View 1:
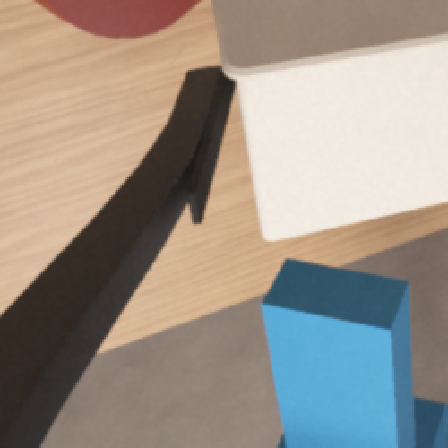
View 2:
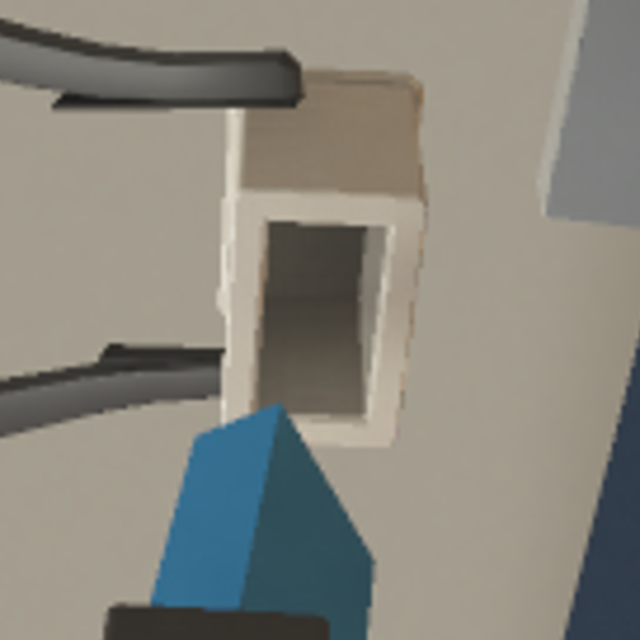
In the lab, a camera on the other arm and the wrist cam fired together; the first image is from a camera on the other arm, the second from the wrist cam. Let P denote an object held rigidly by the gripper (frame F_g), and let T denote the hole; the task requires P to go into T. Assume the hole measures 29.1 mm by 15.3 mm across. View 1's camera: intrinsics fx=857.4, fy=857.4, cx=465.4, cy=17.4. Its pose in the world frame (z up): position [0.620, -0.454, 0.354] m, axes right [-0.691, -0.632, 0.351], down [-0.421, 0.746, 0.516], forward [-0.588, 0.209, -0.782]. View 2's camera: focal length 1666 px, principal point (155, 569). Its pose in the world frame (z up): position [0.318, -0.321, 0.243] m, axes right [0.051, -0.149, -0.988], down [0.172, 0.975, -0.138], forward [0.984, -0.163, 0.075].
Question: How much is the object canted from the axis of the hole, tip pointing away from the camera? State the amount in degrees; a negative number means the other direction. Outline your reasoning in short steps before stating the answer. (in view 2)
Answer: If it were straight, the object would be seen about 36° from end-on
It's seen about 36° from end-on
Its back end leans 36 - 36 = 0°
So: 0
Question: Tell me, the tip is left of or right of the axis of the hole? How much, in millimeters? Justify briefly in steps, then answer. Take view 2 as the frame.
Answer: Tip at (286, 499), hole at (319, 326)
Gap along the axis ≈ 29.5 mm
Pushed straight in, it lands at (287, 372)
Its miss has a component of 31.4 px left
Scale that way ≈ 7.44 px/mm
Offset = 31.4 / 7.44 = 4.2 mm
So: Left, 4.2 mm
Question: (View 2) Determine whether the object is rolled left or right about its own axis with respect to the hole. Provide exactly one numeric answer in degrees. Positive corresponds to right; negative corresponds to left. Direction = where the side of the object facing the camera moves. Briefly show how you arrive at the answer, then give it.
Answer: Across its tip, its midline runs from (245, 514) to (329, 483)
Matched to the hole, that would run from (239, 493) to (334, 505)
So it's rolled about 31° left
So: -31
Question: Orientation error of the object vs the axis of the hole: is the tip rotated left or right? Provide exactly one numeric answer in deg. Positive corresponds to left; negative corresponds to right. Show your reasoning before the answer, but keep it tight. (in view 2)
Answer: Tip at (286, 499)
10 mm back along its center line: (277, 548)
If it were straight, that would be at (286, 549)
The difference has a component of 8.6 px left
At about 8.5 px/mm, that's 8.6 / 8.5 = 1.0 mm
Its back end leans asin(1.0 / 10) = 6° that way, so its tip points right
So: -6
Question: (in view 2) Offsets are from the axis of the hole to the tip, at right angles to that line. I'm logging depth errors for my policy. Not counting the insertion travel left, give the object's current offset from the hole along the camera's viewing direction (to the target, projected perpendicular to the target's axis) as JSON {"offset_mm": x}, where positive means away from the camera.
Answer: {"offset_mm": 7.1}
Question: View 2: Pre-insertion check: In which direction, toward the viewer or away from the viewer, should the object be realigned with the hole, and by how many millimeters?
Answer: Toward the viewer, 7.1 mm
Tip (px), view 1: (336, 292)
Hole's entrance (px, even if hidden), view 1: (364, 164)
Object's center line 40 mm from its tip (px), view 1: (349, 418)
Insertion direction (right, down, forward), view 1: [0.04, -0.79, -0.61]
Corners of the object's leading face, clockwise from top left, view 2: (195, 435), (281, 401), (375, 561), (292, 589)
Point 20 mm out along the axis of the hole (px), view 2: (320, 407)
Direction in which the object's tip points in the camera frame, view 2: [0.17, -0.61, 0.77]
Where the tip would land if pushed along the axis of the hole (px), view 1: (326, 188)
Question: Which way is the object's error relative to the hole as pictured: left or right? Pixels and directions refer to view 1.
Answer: Left
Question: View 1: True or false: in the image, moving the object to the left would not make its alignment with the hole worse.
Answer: False
